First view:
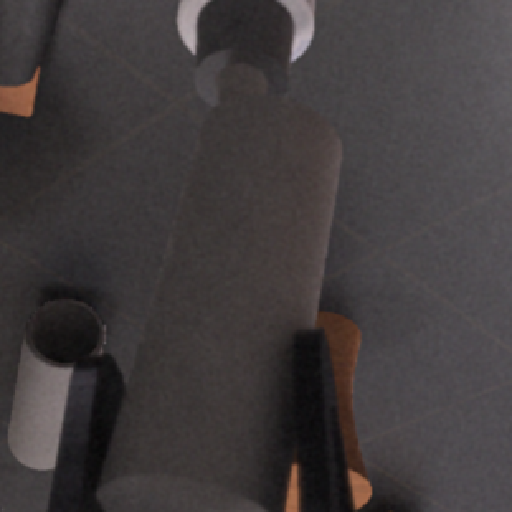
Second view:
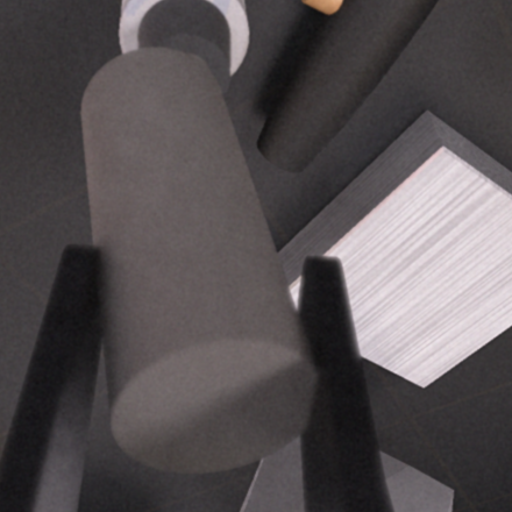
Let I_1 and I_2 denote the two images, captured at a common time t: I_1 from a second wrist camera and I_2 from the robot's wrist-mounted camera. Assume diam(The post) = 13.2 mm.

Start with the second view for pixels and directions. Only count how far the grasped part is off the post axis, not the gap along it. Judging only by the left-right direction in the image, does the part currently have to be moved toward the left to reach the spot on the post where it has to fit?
No

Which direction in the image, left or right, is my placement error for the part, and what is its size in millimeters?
Left, 4 mm

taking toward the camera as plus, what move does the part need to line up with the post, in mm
-1 mm

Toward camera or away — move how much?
1 mm away from the camera.

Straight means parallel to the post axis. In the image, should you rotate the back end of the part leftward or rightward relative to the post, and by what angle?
Leftward, 8°
